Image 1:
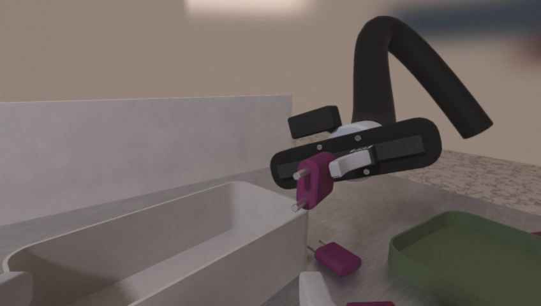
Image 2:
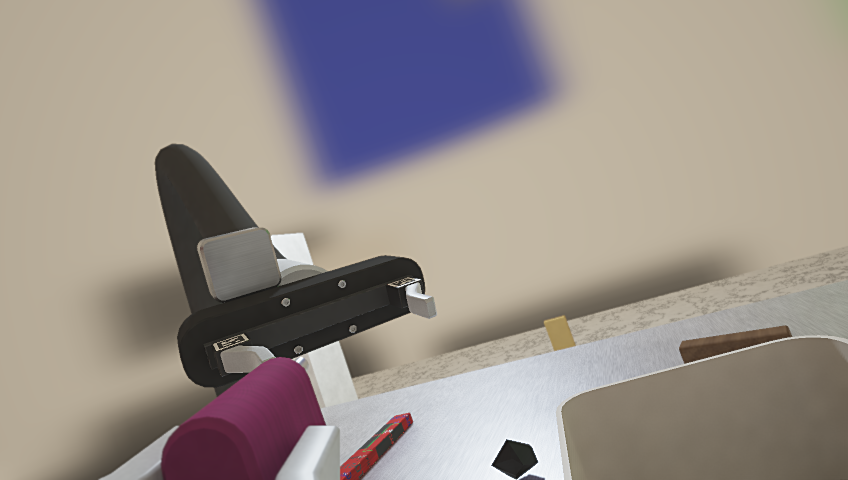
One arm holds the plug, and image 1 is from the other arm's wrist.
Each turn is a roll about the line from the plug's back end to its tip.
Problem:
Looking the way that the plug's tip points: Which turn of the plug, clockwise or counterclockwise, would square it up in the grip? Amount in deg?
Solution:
19° clockwise
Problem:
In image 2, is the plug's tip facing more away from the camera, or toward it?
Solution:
away
